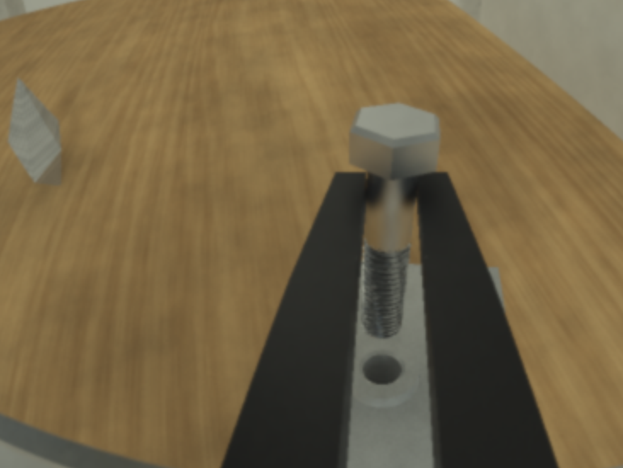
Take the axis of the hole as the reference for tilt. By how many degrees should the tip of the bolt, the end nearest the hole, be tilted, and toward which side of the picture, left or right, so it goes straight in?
3° to the right
